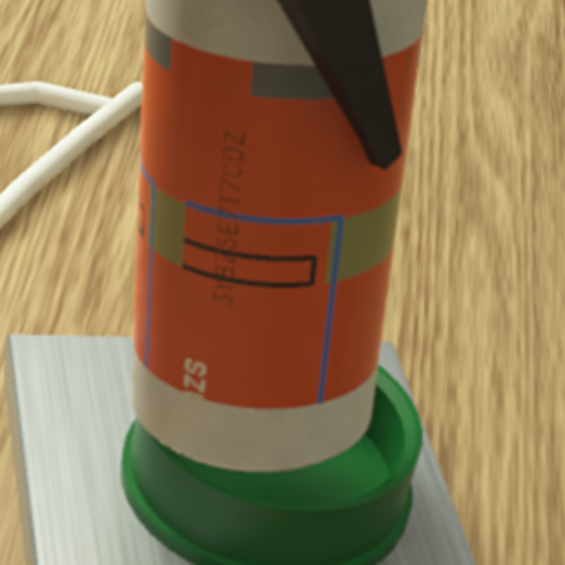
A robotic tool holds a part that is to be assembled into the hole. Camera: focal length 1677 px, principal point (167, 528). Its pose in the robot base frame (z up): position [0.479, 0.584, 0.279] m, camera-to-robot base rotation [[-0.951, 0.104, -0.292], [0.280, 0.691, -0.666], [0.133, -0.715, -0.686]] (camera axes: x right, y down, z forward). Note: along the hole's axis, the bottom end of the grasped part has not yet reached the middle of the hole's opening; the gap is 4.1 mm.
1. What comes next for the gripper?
Tilt the part's tail end 6° to the right and 7° toward the viewer, pivoting on its lower end. Shift the part 7 mm to the right and 7 mm away from the viewer. Then slide it straight in.
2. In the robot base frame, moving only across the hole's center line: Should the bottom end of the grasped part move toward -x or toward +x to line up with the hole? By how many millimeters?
9 mm -x
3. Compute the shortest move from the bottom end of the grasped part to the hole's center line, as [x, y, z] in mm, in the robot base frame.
[-9.4, -2.7, 0.0]
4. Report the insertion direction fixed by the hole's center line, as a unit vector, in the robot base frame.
[0.00, 0.00, -1.00]
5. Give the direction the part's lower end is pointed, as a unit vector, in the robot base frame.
[-0.05, 0.15, -0.99]
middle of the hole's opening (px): (282, 412)
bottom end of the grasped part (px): (250, 409)
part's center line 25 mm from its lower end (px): (258, 311)
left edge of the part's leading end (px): (141, 395)
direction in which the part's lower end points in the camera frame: [-0.04, 0.81, 0.59]
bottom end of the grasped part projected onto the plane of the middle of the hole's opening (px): (247, 423)
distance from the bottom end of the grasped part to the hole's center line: 10 mm
